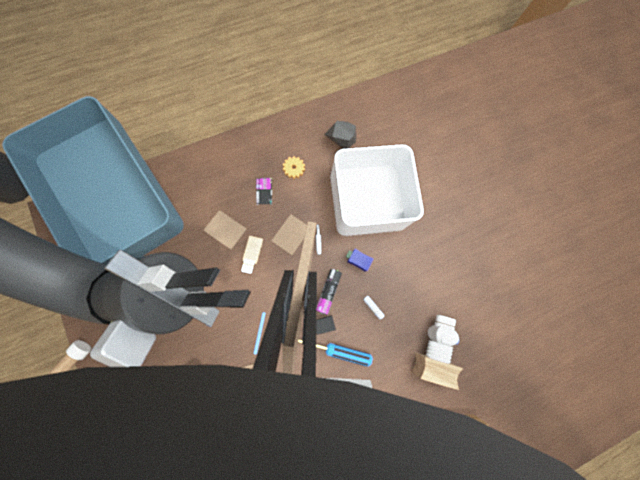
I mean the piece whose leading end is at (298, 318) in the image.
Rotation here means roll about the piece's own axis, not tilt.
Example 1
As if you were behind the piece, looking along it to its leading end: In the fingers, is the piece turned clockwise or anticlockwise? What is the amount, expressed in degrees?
5° clockwise
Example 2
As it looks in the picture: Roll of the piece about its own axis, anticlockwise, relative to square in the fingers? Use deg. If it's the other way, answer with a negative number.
-5
